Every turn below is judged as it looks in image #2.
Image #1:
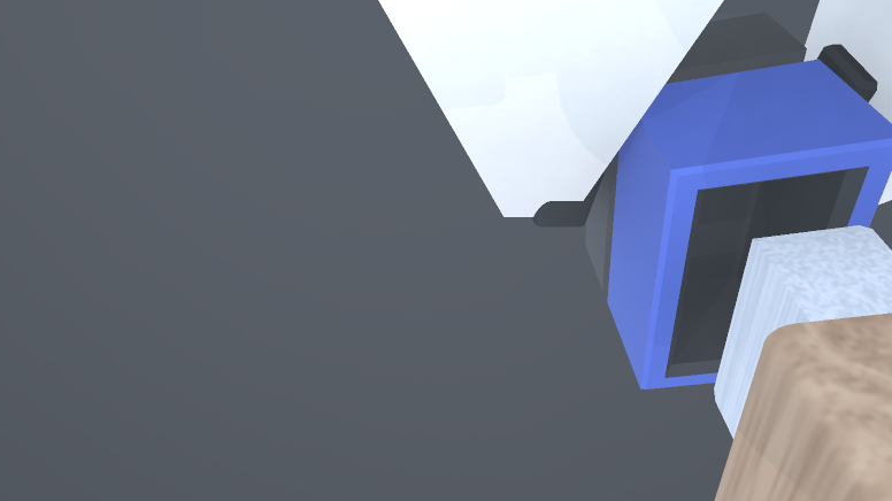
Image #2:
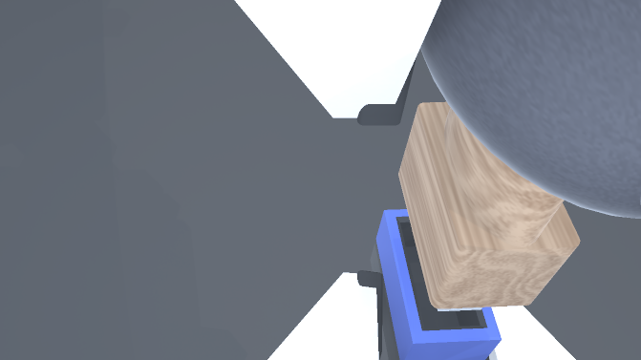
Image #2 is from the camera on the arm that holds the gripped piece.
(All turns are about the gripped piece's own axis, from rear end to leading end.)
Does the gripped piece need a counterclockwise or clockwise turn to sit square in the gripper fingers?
clockwise
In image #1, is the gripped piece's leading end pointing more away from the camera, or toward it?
away
